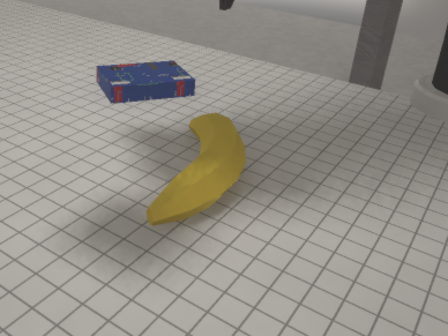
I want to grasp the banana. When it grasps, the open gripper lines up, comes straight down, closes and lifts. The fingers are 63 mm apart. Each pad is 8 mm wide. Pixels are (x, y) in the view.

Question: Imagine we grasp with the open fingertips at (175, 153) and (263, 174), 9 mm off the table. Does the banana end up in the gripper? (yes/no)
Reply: yes
